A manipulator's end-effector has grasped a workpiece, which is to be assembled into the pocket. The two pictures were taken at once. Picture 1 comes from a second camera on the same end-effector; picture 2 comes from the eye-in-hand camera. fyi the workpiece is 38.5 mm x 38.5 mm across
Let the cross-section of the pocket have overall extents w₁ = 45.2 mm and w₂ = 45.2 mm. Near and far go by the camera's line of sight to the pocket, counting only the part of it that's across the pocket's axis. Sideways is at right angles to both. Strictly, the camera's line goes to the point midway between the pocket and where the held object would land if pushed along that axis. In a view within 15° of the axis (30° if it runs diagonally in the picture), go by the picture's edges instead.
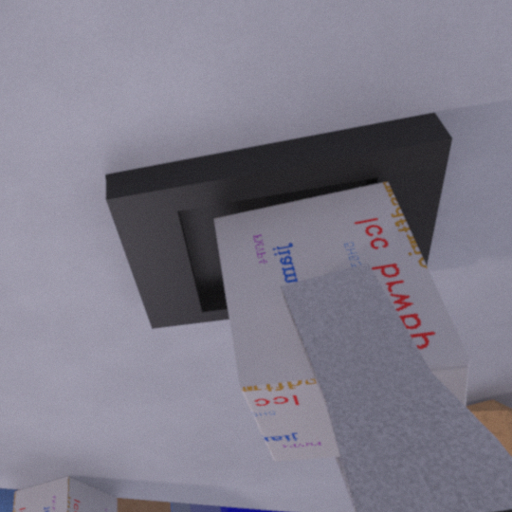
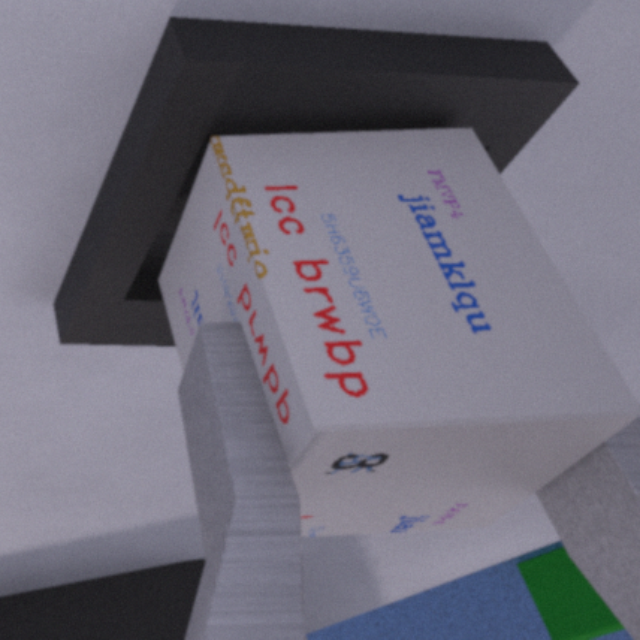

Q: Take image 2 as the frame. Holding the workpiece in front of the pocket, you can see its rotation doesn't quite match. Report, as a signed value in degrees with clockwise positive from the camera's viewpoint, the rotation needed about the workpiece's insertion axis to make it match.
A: +6.4 degrees
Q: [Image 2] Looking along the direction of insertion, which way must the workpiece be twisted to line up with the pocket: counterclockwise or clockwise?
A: clockwise
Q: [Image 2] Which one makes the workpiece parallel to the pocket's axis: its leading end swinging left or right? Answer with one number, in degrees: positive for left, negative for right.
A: 0.5
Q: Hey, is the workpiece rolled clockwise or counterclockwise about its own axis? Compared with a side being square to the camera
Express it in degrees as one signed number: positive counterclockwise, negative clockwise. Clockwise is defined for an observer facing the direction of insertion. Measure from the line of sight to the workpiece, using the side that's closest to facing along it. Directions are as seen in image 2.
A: -29.1
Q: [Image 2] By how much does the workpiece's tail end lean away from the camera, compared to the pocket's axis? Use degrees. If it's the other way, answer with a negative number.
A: 1.8
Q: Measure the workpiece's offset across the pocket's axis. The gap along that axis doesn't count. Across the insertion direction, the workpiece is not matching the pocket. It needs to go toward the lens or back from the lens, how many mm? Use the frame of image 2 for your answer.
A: Back from the lens, 6.6 mm.
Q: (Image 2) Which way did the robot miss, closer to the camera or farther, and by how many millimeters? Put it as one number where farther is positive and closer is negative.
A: -6.6 mm
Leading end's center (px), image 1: (307, 248)
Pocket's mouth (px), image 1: (278, 253)
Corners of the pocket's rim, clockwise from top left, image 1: (177, 211), (378, 177), (367, 291), (201, 312)
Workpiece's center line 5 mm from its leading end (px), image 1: (311, 264)
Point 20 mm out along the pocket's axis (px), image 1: (297, 320)
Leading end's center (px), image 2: (300, 208)
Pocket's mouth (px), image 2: (291, 230)
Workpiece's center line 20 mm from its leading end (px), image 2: (345, 319)
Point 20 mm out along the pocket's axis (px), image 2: (333, 336)
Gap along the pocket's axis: 0.9 mm
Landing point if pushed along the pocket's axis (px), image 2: (298, 204)
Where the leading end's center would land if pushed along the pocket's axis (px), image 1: (306, 245)
